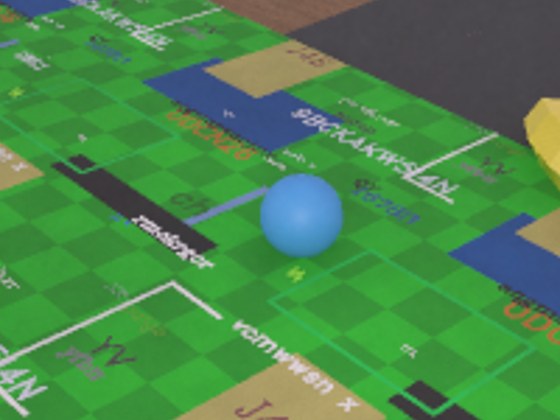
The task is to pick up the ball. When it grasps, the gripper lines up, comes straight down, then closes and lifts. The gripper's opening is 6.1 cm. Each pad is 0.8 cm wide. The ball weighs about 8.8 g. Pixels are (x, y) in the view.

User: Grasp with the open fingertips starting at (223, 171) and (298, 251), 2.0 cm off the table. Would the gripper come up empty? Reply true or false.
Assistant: true
